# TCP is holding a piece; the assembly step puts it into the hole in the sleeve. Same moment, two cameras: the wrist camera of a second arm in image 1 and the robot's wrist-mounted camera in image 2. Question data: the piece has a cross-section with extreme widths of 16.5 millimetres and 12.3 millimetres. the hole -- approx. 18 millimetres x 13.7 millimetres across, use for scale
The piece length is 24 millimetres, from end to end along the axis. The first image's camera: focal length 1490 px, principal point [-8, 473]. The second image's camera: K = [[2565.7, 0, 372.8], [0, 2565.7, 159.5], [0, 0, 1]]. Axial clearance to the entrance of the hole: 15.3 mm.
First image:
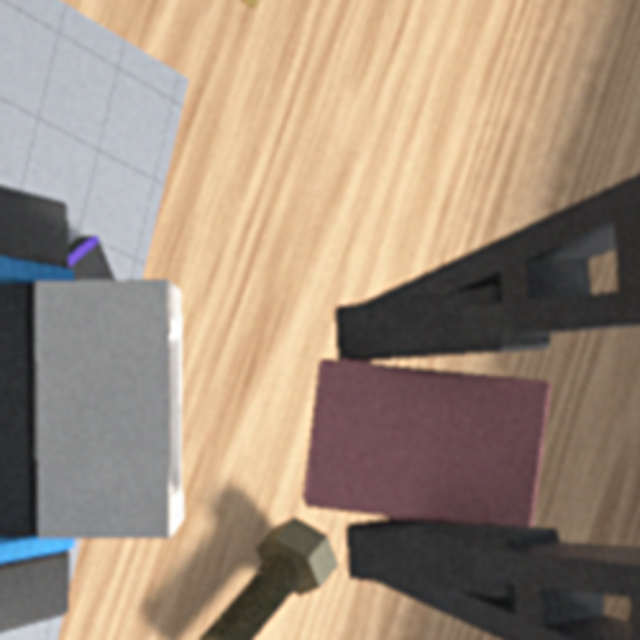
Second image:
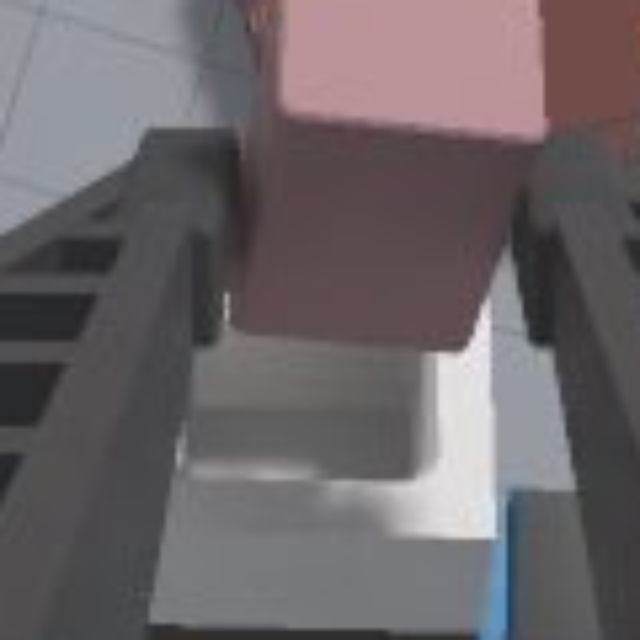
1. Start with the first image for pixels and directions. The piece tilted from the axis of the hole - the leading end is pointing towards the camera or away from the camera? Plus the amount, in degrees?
0 degrees
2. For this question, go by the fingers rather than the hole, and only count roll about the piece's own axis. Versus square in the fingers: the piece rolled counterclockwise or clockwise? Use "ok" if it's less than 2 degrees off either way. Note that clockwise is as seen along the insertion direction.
ok
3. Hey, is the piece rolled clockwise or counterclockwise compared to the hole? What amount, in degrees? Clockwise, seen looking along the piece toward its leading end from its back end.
0 degrees
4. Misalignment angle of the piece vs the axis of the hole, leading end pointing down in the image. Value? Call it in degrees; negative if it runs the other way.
-7
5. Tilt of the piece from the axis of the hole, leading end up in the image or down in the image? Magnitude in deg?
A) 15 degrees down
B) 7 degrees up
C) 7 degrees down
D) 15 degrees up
B
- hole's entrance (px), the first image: [175, 407]
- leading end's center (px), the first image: [311, 431]
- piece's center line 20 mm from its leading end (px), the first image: [494, 451]
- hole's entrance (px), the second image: [302, 391]
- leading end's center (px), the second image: [349, 272]
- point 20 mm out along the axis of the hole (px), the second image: [310, 230]
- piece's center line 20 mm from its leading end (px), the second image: [400, 90]
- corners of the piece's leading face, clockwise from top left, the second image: [233, 188], [465, 212], [469, 358], [227, 335]
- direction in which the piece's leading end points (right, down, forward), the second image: [-0.17, 0.60, 0.78]
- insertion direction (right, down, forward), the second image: [-0.05, 0.61, 0.79]
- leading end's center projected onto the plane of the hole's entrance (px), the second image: [341, 392]
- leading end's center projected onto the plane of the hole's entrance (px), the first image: [175, 432]
